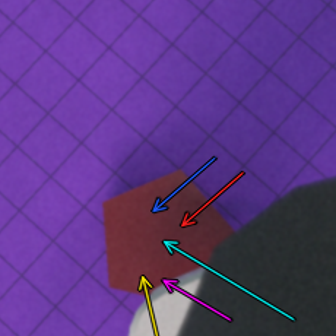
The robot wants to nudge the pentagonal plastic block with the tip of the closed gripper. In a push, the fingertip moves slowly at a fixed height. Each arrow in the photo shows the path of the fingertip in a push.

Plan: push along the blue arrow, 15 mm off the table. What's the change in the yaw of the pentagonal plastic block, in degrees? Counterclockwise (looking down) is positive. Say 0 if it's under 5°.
32
